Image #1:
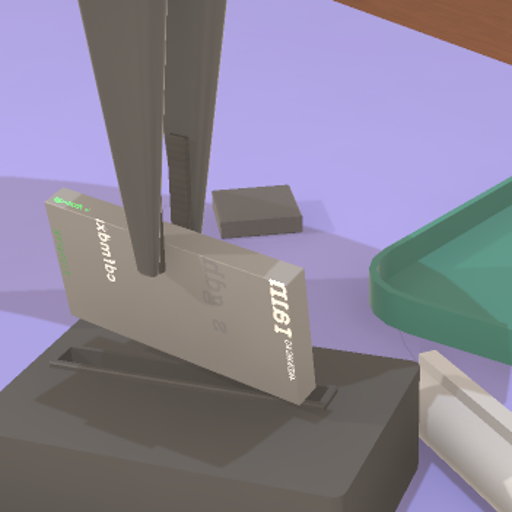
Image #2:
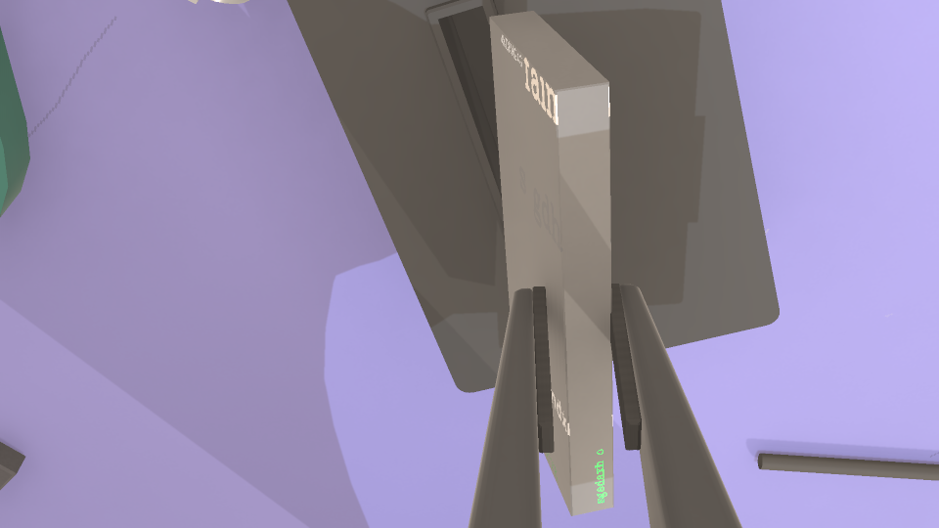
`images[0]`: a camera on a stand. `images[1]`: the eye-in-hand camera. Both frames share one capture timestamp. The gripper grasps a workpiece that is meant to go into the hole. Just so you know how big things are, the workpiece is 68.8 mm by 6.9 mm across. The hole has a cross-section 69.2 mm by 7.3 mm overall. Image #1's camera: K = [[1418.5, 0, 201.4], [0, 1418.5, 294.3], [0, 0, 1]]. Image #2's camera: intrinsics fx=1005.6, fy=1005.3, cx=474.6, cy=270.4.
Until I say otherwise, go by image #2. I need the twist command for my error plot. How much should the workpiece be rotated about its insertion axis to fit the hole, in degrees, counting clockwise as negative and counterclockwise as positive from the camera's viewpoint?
14.0°
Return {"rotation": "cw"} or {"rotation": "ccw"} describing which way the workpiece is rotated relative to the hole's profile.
{"rotation": "cw"}
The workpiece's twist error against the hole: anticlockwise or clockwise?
The twist error is clockwise.
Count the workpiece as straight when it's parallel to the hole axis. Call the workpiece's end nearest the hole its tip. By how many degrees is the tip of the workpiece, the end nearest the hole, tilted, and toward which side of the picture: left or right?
13.8° to the left
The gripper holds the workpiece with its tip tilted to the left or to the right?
The tip is tilted to the left.
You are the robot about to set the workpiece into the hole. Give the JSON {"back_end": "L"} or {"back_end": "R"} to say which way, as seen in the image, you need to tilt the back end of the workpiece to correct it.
{"back_end": "L"}
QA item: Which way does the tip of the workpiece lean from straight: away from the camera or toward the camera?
The tip leans 5.3° away from the camera.
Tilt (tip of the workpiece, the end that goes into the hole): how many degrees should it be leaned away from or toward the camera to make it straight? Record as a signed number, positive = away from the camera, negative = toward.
-5.3°
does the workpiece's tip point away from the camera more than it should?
yes
